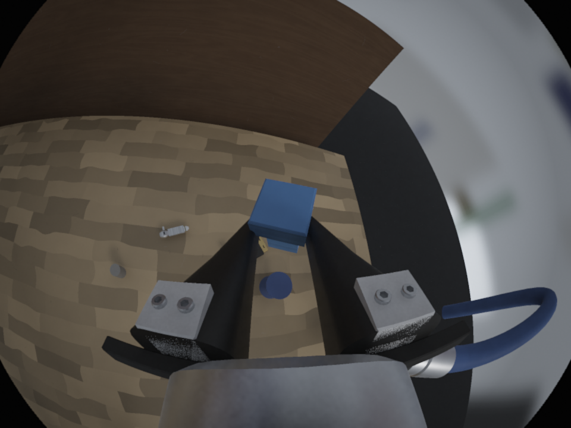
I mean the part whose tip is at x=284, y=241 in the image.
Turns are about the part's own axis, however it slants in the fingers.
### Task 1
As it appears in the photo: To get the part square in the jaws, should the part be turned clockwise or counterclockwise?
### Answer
counterclockwise
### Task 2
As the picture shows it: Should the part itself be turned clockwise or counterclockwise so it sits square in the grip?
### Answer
counterclockwise
